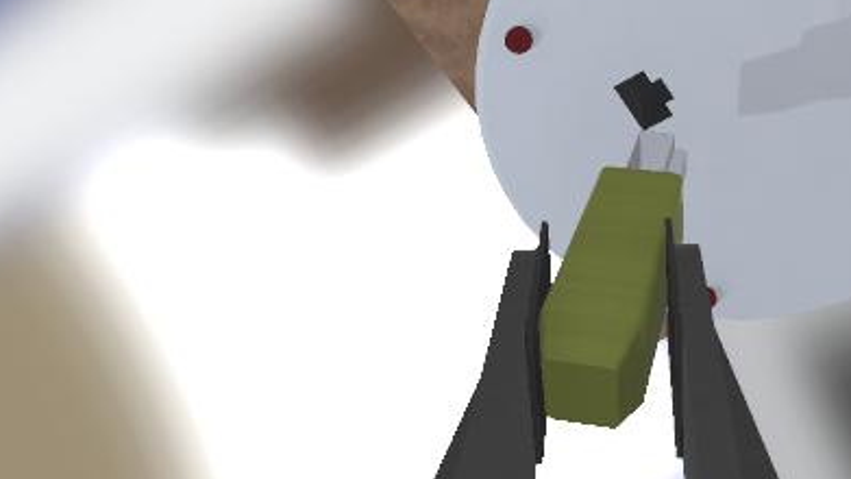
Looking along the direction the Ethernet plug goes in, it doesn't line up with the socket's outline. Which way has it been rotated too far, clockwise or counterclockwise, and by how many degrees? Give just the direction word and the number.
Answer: clockwise 30
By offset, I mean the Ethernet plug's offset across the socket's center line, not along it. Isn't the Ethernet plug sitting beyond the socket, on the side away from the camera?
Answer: Yes
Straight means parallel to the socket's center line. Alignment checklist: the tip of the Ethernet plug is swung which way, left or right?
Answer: right
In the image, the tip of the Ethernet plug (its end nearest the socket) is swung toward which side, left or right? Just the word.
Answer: right
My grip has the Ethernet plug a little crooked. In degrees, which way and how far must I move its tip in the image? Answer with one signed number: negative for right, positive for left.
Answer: 13°
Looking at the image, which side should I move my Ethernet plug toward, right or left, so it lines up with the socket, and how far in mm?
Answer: Left, 2 mm
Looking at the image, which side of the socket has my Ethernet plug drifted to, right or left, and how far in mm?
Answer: Right, 2 mm
